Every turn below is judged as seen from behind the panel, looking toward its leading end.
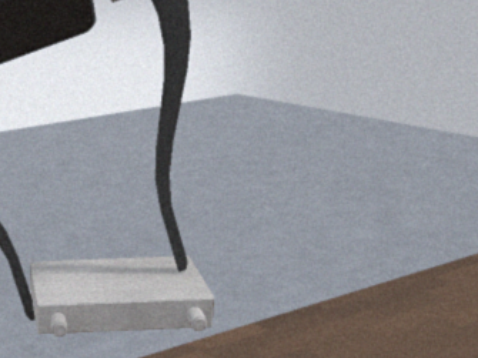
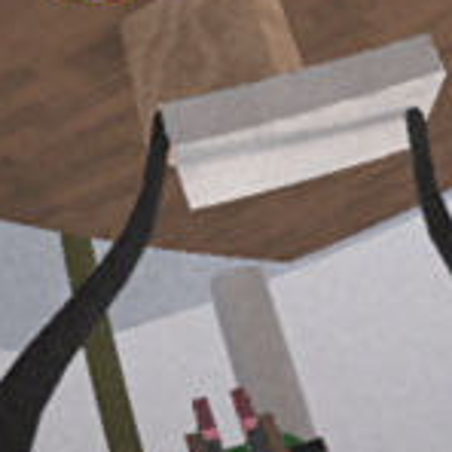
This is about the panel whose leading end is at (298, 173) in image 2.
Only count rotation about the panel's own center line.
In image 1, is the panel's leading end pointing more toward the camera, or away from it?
toward
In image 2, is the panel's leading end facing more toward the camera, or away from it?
away
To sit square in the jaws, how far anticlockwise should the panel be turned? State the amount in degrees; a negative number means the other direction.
-17
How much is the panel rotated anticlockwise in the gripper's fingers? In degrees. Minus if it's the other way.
17
